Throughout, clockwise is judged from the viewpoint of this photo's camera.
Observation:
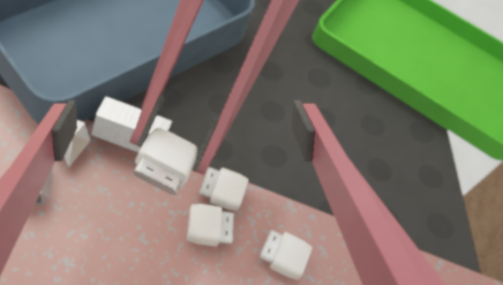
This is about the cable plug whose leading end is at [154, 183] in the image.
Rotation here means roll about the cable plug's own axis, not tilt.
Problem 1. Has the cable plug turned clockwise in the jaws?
yes
